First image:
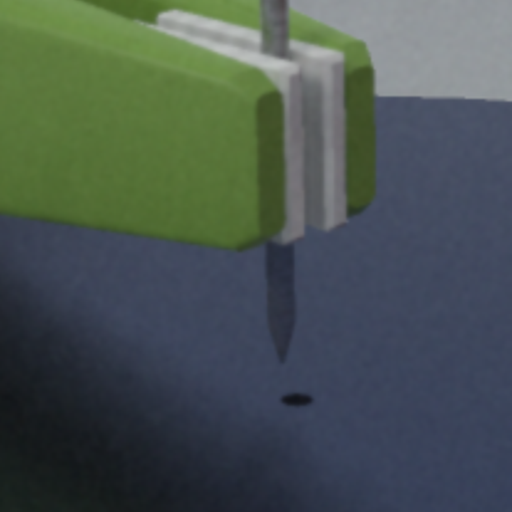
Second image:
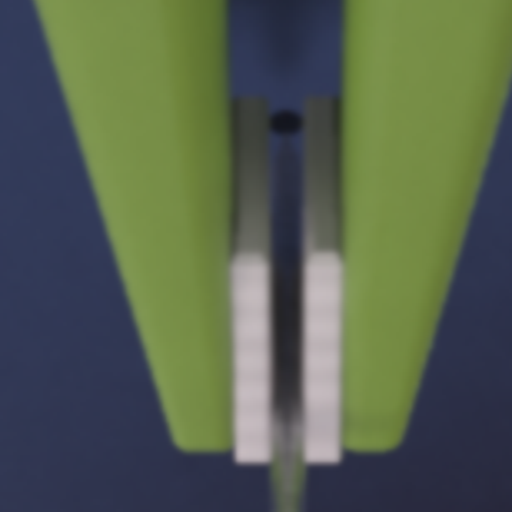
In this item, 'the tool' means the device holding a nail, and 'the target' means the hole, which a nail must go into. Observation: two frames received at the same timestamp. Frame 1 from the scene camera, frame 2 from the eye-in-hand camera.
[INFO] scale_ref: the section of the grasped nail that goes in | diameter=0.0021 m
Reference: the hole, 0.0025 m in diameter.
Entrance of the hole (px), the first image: x=297, y=399
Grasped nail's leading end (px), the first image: x=282, y=362
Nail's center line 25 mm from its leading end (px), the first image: x=275, y=43
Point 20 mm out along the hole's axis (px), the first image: x=297, y=147
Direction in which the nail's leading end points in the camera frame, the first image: [0.02, 0.94, 0.33]
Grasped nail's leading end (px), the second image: x=286, y=134
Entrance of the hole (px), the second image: x=285, y=123
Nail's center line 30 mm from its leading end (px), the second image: x=288, y=498
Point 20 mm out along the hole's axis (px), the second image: x=291, y=354
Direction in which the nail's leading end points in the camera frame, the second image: [0.00, -0.80, 0.60]
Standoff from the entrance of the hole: 2.6 mm
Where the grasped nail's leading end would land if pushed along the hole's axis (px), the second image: x=285, y=106
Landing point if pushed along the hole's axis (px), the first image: x=282, y=394
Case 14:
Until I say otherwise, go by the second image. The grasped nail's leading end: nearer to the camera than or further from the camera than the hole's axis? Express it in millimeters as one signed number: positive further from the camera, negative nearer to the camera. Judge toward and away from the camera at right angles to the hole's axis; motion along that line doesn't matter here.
-1.6
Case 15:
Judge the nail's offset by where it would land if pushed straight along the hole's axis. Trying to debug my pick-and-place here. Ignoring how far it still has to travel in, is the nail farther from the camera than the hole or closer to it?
Closer
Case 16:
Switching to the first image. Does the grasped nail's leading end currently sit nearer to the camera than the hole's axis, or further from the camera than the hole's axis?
Further
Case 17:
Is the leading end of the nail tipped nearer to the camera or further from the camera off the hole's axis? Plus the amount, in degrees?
0 degrees
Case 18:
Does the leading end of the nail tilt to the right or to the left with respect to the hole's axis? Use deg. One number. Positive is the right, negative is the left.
1
